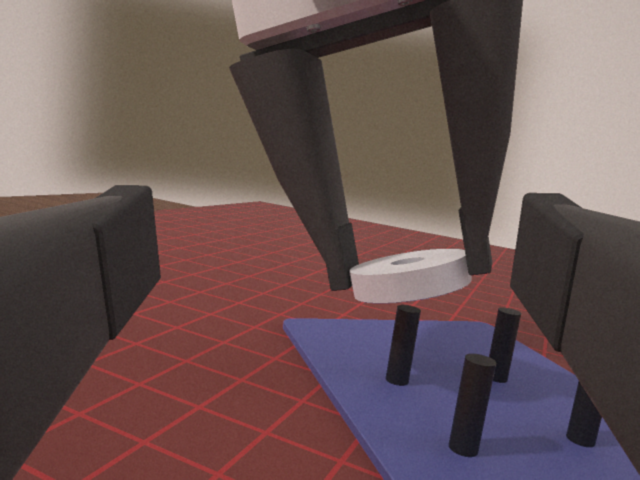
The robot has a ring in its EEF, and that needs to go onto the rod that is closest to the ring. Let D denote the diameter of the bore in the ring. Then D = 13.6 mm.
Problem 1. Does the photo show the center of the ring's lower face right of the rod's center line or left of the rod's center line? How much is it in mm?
0.2 mm left
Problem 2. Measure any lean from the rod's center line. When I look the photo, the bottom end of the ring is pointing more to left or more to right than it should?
right
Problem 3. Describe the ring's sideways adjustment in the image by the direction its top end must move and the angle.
Right, 18°
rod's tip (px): (409, 308)
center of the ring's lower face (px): (412, 287)
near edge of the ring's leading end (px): (409, 301)
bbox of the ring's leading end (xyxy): [354, 274, 471, 303]
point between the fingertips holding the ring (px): (410, 277)
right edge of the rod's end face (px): (421, 310)
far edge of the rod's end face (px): (409, 305)
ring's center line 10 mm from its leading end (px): (407, 263)
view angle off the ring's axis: 78 deg
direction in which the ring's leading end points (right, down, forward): [0.18, 0.98, 0.09]
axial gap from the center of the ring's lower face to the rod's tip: 8.4 mm
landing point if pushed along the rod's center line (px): (408, 307)
